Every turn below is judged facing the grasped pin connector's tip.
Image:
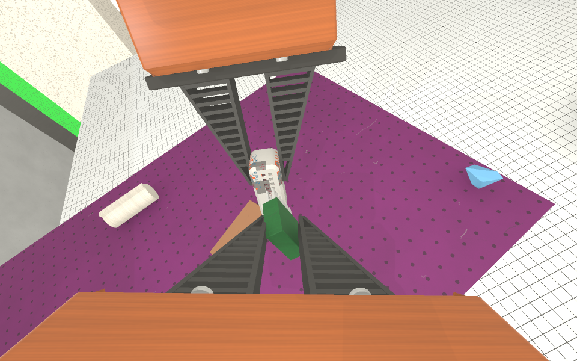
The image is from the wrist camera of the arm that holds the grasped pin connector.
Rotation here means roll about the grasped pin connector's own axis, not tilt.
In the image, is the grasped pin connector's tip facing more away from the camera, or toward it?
Away
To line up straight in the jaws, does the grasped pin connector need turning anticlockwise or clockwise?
Anticlockwise
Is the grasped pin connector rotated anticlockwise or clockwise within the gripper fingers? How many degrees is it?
Clockwise, 30 deg
